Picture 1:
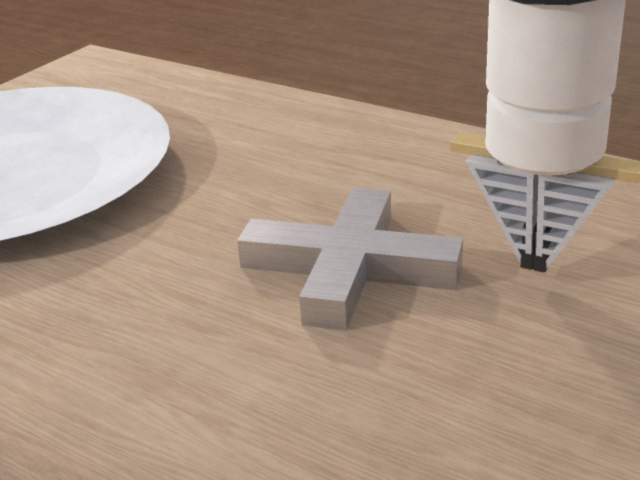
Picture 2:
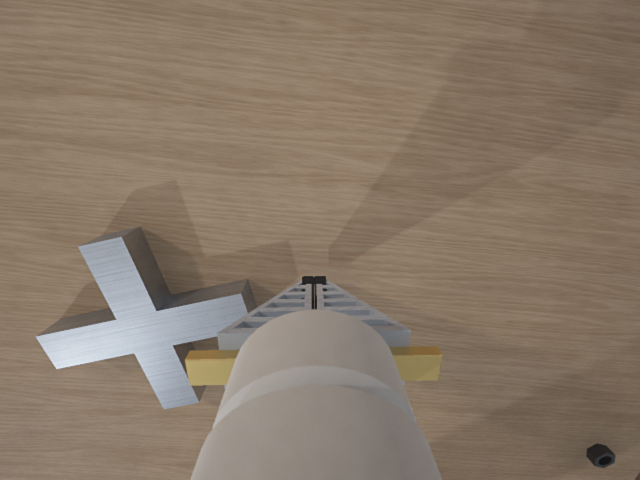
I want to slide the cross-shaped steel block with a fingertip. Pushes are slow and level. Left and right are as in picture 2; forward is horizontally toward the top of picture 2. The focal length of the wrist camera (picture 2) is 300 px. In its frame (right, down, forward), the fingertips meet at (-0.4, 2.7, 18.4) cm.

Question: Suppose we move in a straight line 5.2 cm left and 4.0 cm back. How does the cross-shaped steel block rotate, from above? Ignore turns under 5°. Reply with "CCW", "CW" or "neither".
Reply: CW
